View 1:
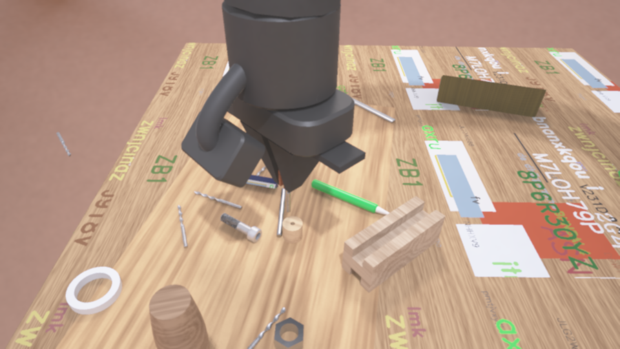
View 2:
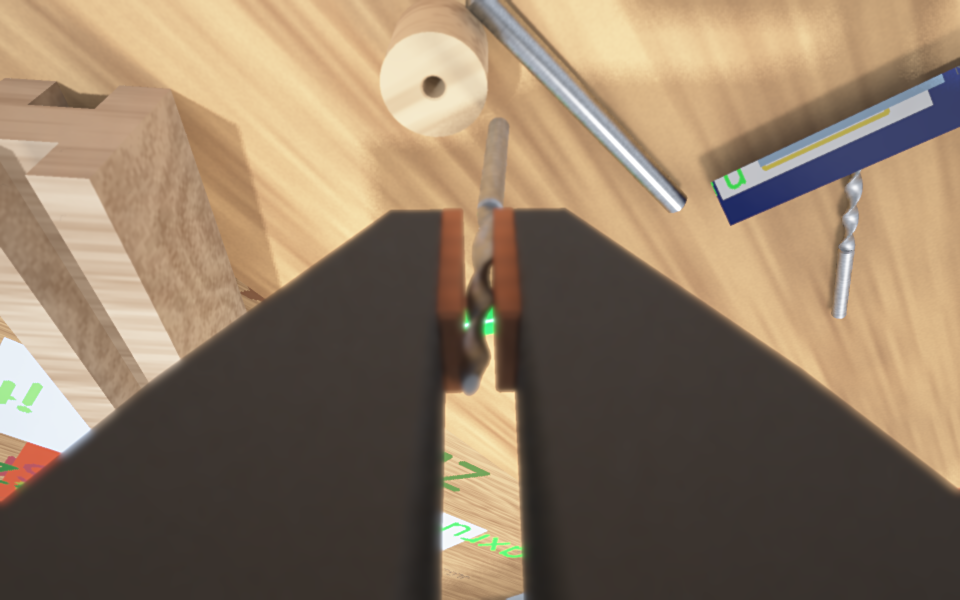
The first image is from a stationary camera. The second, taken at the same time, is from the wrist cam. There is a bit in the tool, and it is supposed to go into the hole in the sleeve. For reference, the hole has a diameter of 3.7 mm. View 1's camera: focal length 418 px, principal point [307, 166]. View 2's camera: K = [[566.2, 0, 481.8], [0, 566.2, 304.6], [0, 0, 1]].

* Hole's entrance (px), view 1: [292, 223]
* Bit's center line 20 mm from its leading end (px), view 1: [288, 194]
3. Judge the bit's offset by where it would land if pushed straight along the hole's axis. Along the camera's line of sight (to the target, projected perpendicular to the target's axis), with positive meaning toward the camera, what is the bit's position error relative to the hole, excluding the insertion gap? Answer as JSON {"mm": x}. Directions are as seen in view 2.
{"mm": -3.6}
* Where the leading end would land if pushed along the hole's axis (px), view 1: [288, 214]
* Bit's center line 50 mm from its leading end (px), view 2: [472, 370]
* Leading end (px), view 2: [499, 126]
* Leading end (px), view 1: [288, 211]
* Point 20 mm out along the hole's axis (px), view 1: [292, 206]
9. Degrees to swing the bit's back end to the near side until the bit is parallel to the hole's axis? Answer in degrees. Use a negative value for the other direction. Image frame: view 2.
-1
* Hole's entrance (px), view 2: [433, 87]
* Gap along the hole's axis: 3.5 mm
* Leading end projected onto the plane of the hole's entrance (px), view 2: [498, 115]
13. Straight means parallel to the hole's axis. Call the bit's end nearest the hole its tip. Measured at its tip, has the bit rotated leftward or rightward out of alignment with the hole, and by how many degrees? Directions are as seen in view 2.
Rightward, 3°
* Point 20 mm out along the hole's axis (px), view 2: [422, 154]
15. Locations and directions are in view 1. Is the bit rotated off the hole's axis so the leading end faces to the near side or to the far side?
Far side
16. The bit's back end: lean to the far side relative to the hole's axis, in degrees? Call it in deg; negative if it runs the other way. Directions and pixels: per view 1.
-3
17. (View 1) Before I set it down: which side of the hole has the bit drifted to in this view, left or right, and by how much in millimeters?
Left, 3.1 millimeters
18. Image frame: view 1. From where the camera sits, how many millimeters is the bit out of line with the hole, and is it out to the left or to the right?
3.1 mm, to the left
